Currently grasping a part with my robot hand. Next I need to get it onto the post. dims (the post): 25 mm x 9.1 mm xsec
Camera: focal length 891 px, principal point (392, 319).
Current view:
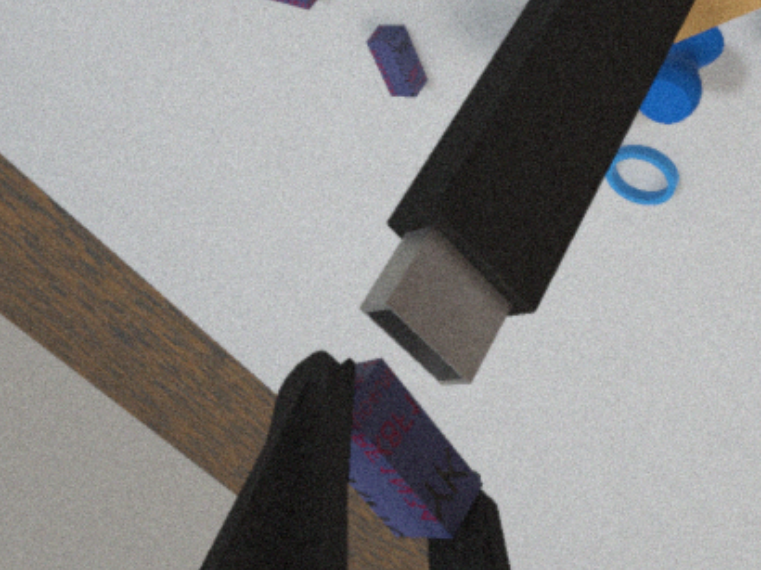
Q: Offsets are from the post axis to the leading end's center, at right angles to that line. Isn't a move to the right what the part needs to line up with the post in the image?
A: No

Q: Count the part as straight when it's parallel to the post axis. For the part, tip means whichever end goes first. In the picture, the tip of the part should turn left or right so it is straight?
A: left

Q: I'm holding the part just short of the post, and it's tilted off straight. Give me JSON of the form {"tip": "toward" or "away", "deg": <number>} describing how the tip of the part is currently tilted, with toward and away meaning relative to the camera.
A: {"tip": "away", "deg": 11}

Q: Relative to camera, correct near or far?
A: Far

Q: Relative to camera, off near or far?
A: Near
